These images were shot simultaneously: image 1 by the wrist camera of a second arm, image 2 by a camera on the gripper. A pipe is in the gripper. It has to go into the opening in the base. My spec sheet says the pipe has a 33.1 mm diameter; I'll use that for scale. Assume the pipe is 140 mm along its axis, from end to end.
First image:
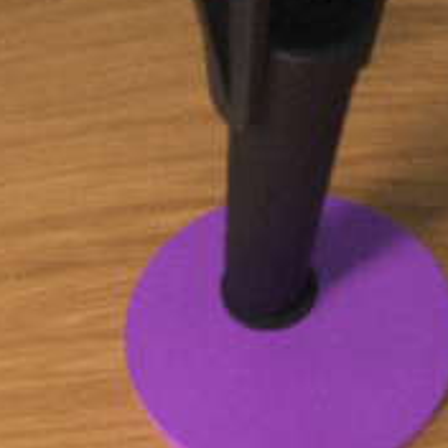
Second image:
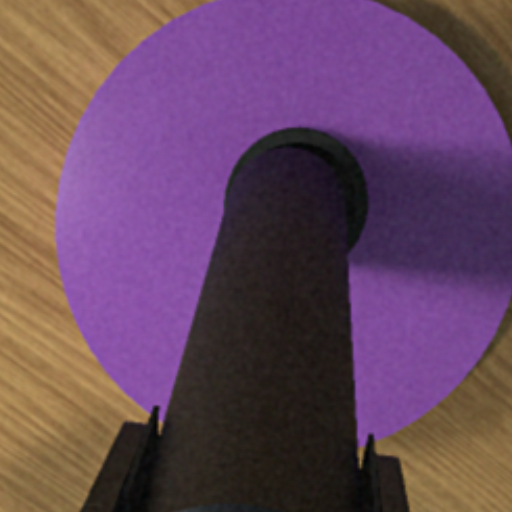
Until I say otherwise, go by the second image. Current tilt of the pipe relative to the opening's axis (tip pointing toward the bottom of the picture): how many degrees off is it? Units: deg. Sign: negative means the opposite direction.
-10
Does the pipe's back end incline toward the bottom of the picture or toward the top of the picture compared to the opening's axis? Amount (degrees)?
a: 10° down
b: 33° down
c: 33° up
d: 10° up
a
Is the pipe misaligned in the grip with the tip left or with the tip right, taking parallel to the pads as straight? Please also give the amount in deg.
left, 1°
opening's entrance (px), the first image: [269, 283]
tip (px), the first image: [263, 282]
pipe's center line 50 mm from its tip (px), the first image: [272, 214]
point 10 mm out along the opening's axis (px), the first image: [267, 269]
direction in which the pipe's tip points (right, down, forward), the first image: [-0.12, 0.38, 0.92]
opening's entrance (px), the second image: [295, 207]
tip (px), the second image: [285, 208]
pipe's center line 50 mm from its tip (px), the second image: [276, 289]
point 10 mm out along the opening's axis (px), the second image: [294, 214]
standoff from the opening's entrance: 3.4 mm
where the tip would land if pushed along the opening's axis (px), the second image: [286, 205]
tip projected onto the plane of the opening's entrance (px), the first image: [263, 286]
